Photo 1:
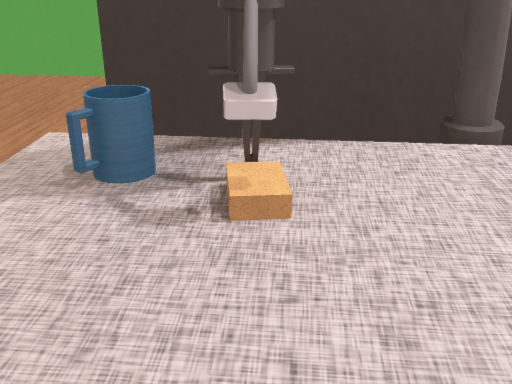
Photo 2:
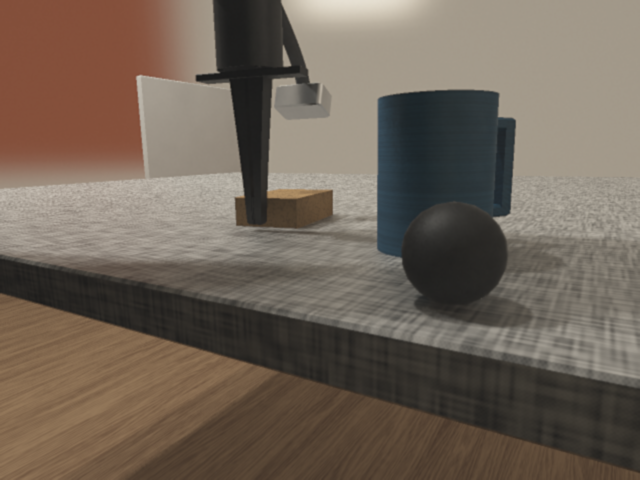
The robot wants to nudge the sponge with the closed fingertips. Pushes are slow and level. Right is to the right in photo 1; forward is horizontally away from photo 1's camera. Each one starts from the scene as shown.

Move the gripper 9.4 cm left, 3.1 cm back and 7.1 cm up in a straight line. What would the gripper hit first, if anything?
Nothing

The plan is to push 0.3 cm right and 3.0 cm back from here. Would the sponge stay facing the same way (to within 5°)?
Yes.

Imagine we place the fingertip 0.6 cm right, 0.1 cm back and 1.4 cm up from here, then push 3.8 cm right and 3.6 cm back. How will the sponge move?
It slides, and turns clockwise by about 30° (seen from above).

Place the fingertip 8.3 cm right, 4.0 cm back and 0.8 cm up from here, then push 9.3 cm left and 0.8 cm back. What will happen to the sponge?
It slides, and turns counterclockwise by about 40° (seen from above).

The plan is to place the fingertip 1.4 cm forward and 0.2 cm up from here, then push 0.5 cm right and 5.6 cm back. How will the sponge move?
It slides along with almost no turn.

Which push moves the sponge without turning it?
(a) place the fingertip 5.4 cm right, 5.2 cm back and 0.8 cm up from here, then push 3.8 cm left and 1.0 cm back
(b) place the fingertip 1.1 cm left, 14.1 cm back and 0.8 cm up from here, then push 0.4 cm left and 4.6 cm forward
(a)

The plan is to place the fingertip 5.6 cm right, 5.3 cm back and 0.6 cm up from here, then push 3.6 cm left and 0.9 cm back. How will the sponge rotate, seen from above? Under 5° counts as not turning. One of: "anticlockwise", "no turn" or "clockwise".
no turn

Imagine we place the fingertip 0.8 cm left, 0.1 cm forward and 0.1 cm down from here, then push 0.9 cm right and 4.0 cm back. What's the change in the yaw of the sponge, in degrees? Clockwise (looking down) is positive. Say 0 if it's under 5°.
0

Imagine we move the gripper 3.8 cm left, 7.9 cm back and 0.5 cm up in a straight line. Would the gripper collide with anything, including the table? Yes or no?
Yes

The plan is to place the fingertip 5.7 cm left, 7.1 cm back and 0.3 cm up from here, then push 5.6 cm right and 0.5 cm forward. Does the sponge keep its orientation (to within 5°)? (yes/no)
yes
